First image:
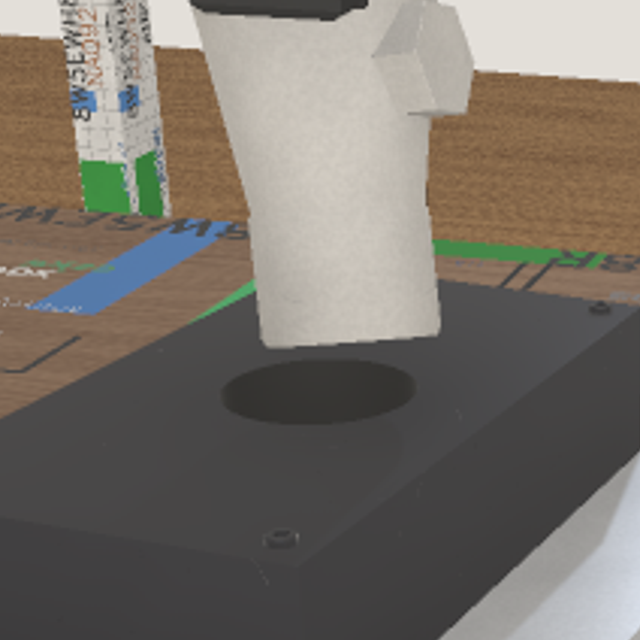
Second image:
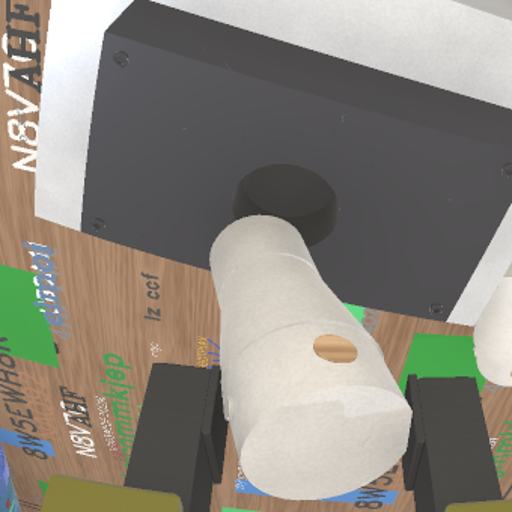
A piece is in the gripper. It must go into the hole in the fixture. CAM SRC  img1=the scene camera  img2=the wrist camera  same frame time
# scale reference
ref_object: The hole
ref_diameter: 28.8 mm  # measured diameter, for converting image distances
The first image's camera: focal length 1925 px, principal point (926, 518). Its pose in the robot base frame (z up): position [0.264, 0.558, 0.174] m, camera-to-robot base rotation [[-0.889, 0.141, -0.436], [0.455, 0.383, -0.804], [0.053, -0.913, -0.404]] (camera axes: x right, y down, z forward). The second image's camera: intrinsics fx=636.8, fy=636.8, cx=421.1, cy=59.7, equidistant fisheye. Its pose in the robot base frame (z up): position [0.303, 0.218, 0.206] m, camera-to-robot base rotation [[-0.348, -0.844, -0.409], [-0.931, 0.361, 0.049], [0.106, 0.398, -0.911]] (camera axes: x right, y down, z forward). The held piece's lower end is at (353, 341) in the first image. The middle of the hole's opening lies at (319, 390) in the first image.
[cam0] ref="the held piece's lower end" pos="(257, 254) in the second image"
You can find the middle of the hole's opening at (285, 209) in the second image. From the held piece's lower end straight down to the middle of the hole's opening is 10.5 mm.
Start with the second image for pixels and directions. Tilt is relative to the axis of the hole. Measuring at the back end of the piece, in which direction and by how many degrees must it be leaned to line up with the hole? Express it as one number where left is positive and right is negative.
+16°

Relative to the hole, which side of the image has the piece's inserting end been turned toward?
Left

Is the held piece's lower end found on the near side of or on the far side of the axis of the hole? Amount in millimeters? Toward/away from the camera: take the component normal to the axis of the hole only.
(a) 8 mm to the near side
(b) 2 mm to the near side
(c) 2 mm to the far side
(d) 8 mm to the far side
d

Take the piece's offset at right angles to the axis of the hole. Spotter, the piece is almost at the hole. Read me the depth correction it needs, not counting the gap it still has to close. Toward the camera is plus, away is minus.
+8 mm

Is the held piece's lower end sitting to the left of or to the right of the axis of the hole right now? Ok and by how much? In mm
Left, 6 mm

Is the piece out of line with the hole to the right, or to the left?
left

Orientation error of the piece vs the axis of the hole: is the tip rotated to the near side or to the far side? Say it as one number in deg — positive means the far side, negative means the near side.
+9

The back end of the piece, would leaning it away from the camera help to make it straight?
Yes
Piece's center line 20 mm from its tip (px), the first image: (338, 202)
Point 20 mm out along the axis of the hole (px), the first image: (309, 262)
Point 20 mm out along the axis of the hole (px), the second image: (279, 258)
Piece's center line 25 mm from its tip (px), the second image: (277, 313)
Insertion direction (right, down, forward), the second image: [-0.11, -0.40, 0.91]
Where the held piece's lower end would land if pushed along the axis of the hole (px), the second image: (261, 229)
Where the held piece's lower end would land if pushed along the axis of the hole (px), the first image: (358, 408)

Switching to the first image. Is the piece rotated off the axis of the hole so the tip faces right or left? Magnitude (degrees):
Right, 2 degrees

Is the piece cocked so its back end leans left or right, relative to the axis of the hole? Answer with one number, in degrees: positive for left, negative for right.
+2

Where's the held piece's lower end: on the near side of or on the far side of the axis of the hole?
Near side

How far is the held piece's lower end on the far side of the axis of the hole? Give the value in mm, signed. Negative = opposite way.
-9
